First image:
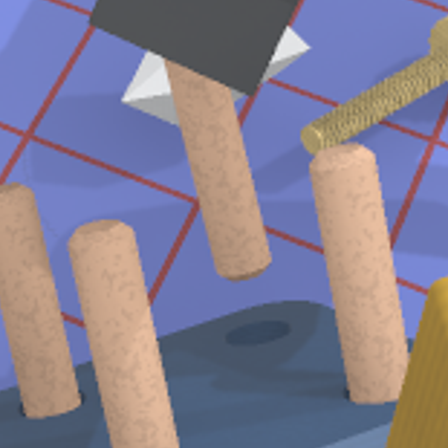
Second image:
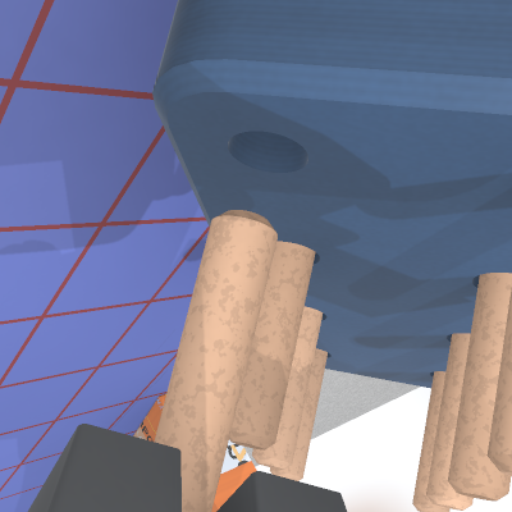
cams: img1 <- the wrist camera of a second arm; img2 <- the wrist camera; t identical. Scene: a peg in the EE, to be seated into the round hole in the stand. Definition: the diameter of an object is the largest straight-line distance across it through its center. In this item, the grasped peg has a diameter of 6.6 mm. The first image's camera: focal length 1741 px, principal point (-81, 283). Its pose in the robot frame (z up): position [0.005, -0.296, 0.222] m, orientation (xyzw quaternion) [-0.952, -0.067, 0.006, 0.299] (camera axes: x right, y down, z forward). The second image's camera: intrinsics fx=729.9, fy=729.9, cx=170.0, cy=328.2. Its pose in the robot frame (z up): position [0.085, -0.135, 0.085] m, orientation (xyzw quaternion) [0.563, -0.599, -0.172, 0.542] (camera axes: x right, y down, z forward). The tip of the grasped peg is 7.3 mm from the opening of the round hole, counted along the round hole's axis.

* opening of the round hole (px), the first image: (257, 333)
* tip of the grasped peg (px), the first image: (246, 274)
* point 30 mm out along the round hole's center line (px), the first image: (210, 89)
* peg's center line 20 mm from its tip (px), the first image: (206, 113)
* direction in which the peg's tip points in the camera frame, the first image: [0.28, 0.93, 0.25]
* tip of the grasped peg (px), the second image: (247, 219)
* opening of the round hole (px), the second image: (267, 153)
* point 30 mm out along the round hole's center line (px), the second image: (197, 452)
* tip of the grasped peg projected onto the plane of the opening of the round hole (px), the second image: (262, 151)
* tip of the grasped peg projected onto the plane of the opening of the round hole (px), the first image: (257, 331)
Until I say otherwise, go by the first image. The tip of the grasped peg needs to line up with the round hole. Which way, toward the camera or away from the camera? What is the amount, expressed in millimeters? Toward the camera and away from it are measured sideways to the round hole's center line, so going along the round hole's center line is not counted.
toward, 1 mm
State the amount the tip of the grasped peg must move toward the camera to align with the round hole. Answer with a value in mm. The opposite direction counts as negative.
1
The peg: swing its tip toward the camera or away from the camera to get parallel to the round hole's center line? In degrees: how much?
0°
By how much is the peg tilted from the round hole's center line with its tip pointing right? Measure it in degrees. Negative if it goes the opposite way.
3
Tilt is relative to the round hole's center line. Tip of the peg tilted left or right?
Right
